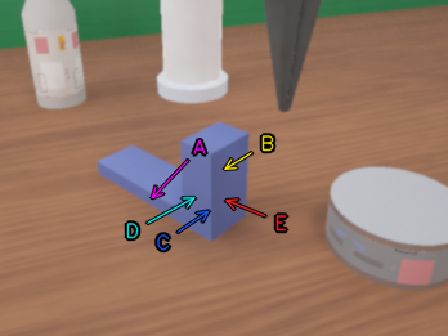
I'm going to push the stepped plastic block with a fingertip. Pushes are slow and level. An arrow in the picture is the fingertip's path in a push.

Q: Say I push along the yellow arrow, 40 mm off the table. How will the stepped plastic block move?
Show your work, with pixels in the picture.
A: The push goes from (251, 153) to (225, 169).
In the picture, it goes mostly left.
The center of mass is at (188, 180). Projected to the push's height, it's at (187, 162).
The push's line passes below the center of mass.
Pushing left, below the center of mass, turns it clockwise.
Answer: It slides, and turns clockwise by about 15° (seen from above).
